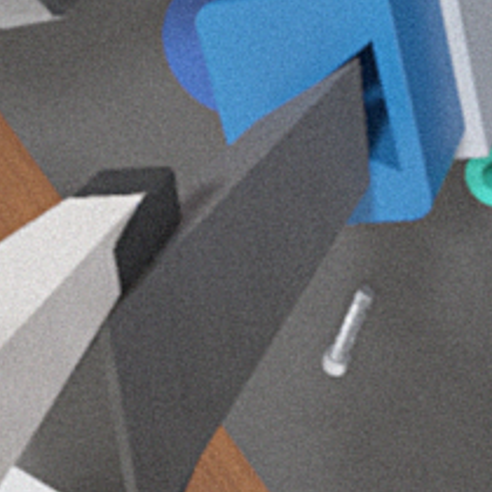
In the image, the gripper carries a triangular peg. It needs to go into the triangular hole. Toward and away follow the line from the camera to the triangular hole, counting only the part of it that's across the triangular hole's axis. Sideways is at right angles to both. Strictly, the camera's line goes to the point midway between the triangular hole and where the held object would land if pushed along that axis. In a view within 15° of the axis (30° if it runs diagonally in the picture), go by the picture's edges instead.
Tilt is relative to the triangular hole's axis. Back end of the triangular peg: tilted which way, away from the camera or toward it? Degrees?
Toward the camera, 2°

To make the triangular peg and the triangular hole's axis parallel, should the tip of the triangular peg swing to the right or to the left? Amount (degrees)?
0°

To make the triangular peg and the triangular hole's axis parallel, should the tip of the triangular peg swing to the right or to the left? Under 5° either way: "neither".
neither

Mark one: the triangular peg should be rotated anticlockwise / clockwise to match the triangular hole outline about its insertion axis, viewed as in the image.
anticlockwise

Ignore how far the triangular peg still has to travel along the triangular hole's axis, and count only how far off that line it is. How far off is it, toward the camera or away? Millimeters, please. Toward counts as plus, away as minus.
-4 mm

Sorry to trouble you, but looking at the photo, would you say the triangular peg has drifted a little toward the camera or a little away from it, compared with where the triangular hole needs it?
away

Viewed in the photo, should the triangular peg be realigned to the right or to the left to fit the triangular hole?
Right

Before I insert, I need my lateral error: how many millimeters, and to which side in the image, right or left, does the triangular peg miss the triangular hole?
2 mm, left
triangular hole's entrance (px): (348, 111)
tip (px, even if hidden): (329, 119)
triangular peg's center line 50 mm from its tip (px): (217, 248)
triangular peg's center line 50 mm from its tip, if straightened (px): (211, 255)
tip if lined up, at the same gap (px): (346, 114)
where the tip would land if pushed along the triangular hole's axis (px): (331, 116)
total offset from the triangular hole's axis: 5 mm
